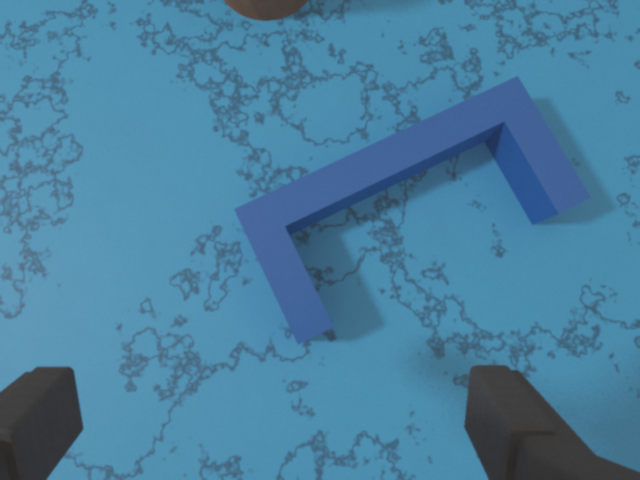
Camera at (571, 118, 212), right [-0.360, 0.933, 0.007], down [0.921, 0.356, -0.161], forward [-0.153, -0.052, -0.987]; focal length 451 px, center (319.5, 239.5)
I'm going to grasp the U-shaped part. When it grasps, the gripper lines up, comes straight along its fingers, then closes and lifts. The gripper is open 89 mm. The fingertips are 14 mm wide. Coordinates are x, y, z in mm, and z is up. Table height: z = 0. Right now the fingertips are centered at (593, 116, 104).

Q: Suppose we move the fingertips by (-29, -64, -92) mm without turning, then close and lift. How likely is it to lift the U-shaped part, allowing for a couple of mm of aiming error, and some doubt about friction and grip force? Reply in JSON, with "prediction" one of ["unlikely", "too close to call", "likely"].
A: {"prediction": "unlikely"}

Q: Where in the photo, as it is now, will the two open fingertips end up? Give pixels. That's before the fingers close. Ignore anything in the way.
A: (85, 243) and (283, 243)

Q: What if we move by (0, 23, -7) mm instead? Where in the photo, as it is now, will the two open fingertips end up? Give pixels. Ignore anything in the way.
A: (180, 428) and (545, 427)

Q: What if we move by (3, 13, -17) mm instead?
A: (151, 416) and (486, 414)

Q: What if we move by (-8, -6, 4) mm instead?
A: (60, 356) and (456, 355)

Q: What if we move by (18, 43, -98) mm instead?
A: (269, 433) and (474, 433)
